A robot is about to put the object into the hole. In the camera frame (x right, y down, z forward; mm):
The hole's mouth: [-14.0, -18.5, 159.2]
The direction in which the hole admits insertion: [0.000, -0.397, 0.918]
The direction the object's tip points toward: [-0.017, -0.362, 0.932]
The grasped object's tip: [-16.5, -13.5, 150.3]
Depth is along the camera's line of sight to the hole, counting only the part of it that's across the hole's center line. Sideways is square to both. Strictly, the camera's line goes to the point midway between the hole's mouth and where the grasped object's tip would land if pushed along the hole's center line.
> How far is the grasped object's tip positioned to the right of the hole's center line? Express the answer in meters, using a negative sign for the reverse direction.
-0.0021
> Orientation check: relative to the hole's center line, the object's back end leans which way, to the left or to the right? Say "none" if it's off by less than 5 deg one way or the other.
none
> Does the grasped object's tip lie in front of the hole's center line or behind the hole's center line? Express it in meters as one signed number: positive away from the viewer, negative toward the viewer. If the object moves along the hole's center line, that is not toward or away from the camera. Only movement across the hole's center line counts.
0.0017
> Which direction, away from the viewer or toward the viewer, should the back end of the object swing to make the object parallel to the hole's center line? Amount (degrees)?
2 deg away
